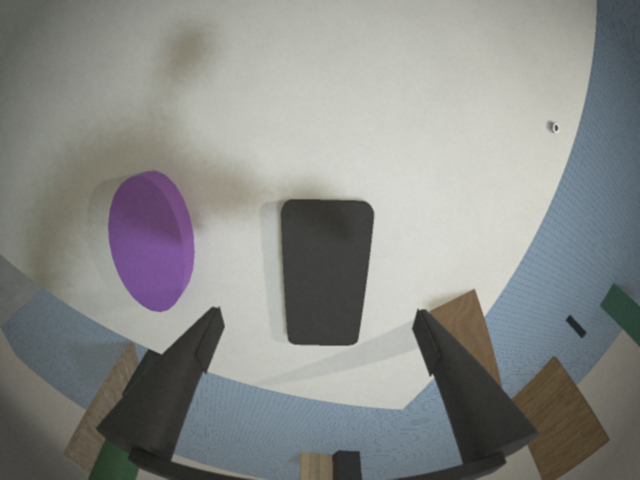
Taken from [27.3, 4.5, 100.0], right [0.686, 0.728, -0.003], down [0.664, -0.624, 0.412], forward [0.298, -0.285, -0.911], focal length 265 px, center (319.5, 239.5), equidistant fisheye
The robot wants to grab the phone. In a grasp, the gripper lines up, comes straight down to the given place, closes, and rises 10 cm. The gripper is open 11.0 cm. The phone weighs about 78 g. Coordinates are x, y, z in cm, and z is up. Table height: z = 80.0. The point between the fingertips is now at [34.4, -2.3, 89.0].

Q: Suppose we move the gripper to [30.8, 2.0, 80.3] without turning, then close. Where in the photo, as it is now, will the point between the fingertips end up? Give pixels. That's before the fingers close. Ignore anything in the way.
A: [327, 184]

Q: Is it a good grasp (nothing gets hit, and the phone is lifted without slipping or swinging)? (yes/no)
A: no
